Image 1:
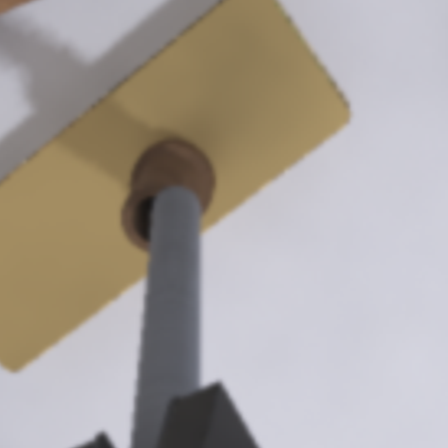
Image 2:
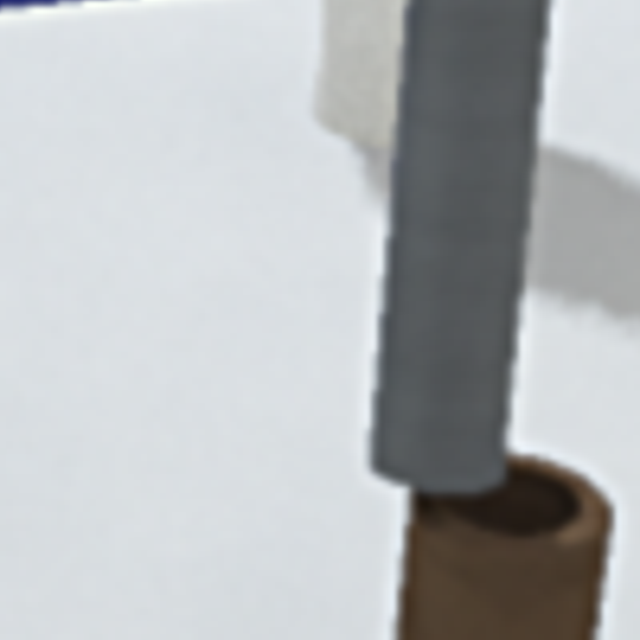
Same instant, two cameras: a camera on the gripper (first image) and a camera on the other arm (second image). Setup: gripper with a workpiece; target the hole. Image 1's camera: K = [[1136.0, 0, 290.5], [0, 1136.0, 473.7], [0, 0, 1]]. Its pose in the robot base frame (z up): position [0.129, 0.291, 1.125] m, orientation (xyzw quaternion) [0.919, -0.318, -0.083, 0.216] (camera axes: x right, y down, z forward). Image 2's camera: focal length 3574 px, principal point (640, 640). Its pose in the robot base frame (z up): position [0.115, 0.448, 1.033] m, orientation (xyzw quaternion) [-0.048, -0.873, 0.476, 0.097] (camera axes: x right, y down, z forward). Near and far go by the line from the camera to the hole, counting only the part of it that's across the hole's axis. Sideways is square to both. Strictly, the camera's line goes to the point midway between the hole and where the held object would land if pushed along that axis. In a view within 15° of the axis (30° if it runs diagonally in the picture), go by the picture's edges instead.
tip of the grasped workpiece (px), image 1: (176, 209)
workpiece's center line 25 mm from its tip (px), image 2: (474, 50)
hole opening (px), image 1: (155, 220)
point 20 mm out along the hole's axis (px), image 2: (549, 192)

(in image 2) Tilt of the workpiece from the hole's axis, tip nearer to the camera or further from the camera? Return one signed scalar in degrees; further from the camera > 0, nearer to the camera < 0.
-8

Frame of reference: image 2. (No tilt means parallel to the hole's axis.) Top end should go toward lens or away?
toward

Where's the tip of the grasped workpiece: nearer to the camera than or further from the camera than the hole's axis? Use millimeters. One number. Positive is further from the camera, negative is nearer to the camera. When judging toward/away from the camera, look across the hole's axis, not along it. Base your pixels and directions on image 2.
-0.3
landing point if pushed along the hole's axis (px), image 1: (177, 206)
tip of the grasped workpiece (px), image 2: (436, 467)
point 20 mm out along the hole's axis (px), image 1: (140, 251)
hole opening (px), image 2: (512, 499)
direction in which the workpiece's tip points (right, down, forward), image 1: [-0.07, -0.55, 0.83]
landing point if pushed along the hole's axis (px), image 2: (433, 492)

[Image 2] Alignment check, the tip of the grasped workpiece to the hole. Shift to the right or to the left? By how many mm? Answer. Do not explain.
right, 4.7 mm

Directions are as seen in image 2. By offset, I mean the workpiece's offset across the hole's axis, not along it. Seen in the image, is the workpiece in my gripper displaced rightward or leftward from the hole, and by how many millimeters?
Leftward, 4.7 mm
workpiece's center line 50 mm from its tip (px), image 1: (170, 342)
